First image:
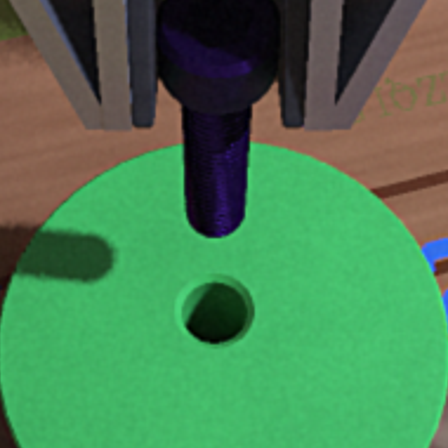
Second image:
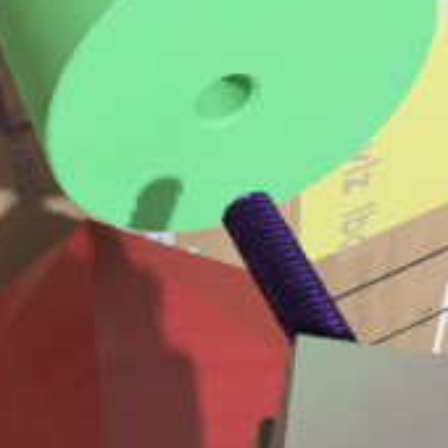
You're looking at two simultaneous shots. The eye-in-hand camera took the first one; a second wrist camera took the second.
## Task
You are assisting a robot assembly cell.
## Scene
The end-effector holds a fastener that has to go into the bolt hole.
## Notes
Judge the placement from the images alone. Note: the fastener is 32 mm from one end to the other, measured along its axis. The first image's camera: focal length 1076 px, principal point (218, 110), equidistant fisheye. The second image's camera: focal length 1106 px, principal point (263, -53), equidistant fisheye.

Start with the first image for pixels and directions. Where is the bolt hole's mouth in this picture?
(214, 310)
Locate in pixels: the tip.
(215, 212)
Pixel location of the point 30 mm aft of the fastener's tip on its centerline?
(217, 38)
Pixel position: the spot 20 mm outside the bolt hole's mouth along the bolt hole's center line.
(214, 237)
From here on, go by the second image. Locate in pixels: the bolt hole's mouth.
(226, 101)
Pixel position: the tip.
(246, 209)
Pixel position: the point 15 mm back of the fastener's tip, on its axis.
(311, 321)
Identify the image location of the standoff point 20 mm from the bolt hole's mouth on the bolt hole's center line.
(305, 232)
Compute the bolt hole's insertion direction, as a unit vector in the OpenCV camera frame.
[-0.43, -0.59, 0.68]
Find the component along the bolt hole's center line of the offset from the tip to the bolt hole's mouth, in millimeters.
15.3 mm
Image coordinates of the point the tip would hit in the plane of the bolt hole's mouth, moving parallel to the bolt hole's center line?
(188, 108)
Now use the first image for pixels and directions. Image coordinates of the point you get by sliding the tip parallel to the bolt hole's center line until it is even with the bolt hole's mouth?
(215, 270)
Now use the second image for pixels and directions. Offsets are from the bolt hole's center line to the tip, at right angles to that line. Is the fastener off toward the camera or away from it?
toward
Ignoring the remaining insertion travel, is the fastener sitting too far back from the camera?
No.
